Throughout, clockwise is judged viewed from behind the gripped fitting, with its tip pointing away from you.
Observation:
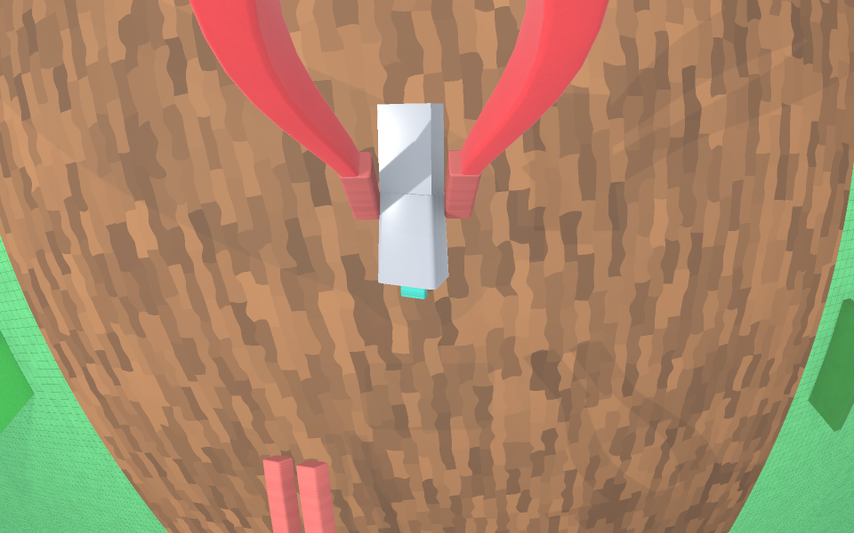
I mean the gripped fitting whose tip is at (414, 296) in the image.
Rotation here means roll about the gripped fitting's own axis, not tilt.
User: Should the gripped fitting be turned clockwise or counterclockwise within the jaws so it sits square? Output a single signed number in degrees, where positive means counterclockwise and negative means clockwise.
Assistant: 21
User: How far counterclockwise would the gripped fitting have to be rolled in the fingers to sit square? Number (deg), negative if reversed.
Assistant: 21
